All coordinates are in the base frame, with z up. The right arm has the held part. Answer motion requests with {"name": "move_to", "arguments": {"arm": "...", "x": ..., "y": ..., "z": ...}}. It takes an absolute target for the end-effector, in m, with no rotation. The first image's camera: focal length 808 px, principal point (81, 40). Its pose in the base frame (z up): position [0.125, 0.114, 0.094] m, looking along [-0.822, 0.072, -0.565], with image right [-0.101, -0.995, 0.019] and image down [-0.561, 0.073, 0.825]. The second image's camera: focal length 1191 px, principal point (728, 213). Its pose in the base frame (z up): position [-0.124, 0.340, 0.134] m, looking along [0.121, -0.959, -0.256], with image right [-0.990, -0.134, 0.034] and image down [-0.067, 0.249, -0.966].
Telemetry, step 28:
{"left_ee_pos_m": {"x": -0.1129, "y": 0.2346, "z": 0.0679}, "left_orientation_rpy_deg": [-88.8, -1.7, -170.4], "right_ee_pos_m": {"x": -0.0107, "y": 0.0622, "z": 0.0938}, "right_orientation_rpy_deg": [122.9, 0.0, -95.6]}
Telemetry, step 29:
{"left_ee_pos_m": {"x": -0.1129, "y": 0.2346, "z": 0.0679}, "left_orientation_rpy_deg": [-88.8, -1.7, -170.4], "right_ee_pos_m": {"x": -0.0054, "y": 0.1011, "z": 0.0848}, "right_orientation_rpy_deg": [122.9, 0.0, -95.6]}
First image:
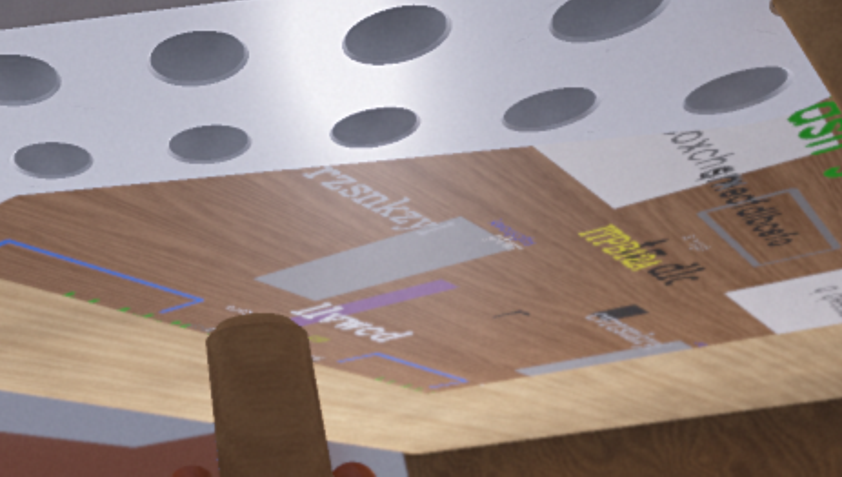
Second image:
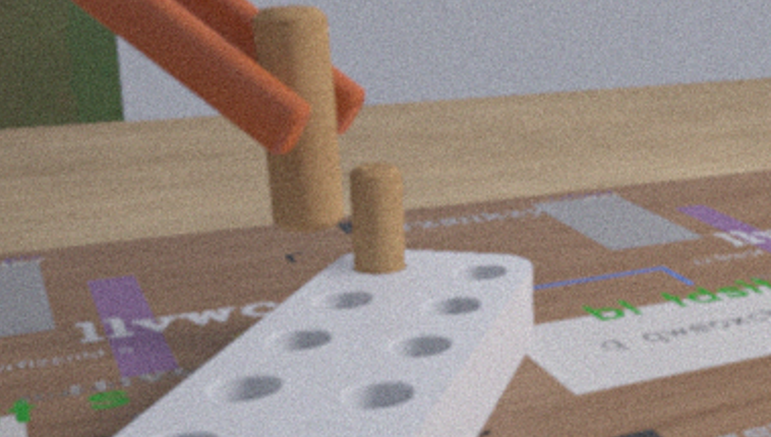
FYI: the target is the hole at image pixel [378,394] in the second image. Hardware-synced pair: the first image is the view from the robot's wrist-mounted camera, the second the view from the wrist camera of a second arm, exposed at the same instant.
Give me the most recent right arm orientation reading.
[122.9, 0.0, -95.6]
